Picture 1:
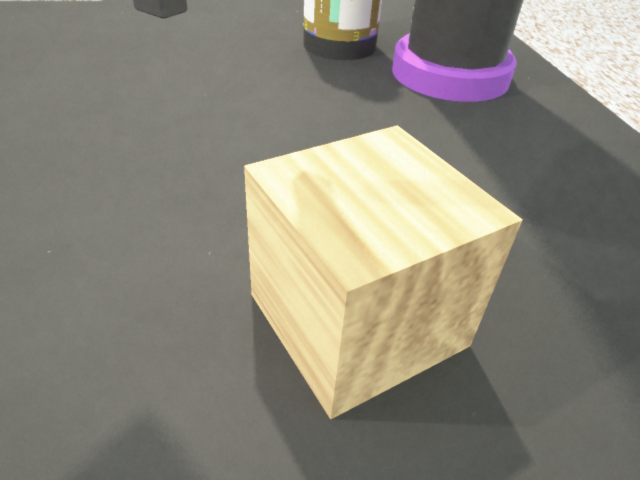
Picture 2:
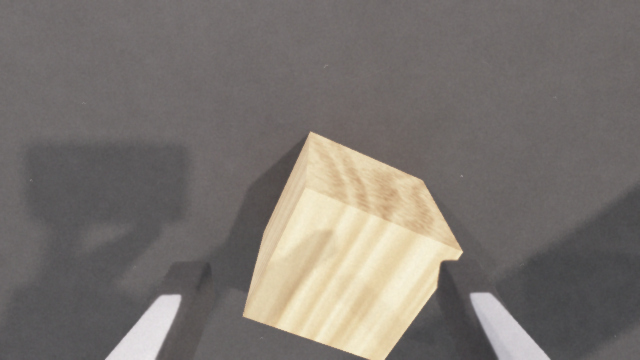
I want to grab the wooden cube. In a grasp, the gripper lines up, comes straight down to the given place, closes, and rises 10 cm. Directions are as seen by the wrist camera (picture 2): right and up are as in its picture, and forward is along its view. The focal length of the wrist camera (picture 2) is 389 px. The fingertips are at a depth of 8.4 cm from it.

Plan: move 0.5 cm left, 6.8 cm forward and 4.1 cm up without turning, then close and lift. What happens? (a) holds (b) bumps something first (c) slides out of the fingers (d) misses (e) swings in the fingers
d

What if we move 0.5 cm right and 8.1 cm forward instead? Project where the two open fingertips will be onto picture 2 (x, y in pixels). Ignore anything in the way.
(276, 231) and (390, 230)

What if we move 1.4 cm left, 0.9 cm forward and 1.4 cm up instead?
(166, 211) and (368, 209)

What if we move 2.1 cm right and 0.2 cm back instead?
(309, 283) and (539, 281)

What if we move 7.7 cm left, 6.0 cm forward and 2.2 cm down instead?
(49, 297) and (178, 296)

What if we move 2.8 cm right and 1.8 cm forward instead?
(339, 262) and (522, 260)

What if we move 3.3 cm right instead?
(366, 280) and (591, 278)
